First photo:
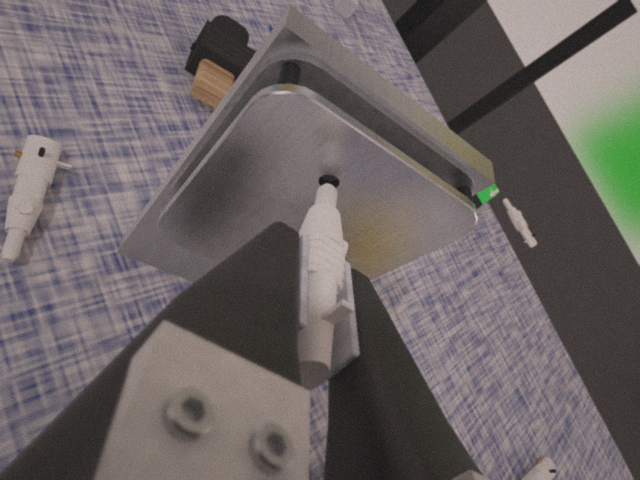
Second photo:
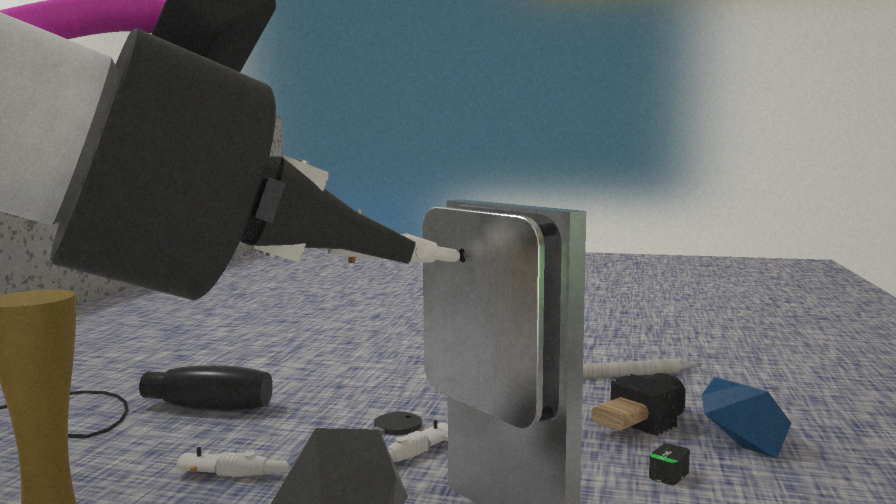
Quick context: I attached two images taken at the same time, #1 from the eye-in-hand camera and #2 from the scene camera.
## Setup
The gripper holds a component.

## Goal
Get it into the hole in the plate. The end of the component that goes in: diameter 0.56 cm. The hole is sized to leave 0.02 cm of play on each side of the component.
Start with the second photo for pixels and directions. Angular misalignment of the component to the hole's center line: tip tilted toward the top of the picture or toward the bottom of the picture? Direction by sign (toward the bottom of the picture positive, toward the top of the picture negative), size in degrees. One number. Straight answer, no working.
14
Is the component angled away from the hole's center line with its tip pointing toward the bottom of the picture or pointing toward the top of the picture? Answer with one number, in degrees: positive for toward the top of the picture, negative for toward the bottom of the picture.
-14
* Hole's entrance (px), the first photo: (328, 181)
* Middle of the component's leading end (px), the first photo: (327, 188)
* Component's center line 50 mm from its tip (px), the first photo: (305, 342)
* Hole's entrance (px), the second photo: (462, 255)
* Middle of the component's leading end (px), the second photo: (457, 256)
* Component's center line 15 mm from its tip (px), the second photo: (427, 251)
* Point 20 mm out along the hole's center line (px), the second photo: (424, 260)
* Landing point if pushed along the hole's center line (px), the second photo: (462, 255)
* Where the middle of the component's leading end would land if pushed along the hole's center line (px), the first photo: (328, 182)
